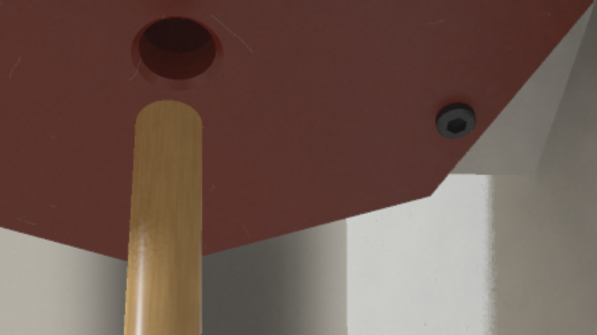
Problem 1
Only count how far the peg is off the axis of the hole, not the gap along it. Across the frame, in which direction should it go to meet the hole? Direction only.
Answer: right
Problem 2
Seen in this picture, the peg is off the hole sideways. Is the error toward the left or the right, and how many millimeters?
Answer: Toward the left, 0.6 mm
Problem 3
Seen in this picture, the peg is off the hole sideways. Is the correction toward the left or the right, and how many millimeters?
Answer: Toward the right, 0.6 mm
